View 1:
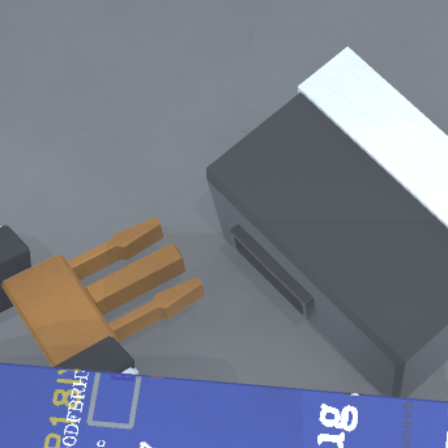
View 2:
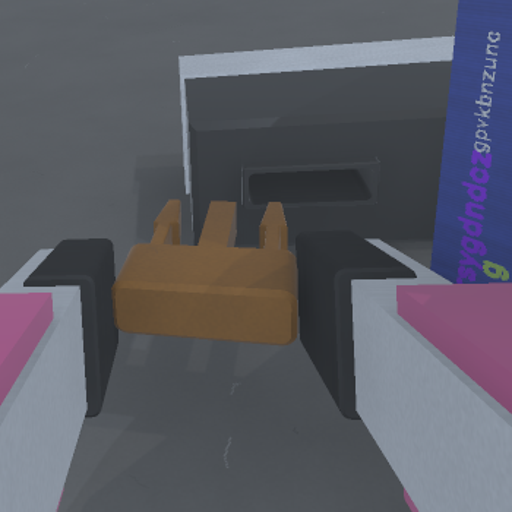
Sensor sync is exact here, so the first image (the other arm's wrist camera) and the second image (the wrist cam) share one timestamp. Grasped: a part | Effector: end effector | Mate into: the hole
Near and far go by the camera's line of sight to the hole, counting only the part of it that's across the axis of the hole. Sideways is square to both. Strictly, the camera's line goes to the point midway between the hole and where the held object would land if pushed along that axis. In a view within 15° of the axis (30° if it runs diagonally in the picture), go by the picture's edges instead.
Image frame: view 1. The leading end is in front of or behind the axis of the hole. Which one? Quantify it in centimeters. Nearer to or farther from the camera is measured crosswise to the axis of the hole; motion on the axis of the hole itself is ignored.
0.9 cm behind
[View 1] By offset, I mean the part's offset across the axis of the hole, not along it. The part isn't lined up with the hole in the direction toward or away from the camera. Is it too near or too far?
Too far
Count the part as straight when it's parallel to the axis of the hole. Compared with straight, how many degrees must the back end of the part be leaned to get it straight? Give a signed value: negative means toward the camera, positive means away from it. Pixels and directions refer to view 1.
+2°
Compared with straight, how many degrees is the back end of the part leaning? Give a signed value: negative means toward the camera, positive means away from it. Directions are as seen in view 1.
-2°
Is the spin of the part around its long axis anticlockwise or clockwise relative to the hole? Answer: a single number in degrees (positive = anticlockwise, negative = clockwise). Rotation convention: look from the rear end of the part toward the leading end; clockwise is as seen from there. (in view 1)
0
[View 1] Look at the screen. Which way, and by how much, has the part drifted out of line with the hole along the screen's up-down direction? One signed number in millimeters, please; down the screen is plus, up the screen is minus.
-20 mm
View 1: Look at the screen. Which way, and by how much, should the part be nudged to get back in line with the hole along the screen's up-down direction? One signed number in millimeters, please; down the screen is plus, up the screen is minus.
+20 mm
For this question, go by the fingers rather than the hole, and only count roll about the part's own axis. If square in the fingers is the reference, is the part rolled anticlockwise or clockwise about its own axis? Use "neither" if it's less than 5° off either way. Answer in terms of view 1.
neither
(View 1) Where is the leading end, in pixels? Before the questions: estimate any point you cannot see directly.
(180, 256)
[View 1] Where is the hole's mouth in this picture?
(268, 276)
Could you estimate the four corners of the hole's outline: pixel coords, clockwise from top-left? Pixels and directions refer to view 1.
(232, 235), (302, 304), (304, 316), (236, 249)
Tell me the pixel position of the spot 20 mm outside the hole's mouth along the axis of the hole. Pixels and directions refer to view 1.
(215, 321)
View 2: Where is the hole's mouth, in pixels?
(310, 186)
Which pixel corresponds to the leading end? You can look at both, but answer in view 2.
(224, 216)
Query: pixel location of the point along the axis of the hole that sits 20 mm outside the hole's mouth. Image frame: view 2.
(326, 227)
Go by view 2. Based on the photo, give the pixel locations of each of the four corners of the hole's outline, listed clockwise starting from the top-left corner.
(248, 173), (374, 167), (372, 200), (248, 204)
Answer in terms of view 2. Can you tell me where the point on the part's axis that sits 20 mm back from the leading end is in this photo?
(215, 252)
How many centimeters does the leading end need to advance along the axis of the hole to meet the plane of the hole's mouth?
1.5 cm
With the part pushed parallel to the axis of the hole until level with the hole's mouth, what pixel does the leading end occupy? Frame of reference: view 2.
(219, 188)
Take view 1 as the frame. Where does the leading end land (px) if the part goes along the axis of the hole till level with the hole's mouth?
(218, 225)
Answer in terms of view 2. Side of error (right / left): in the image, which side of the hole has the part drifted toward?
Left
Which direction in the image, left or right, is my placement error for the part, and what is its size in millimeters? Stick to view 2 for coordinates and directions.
Left, 21 mm
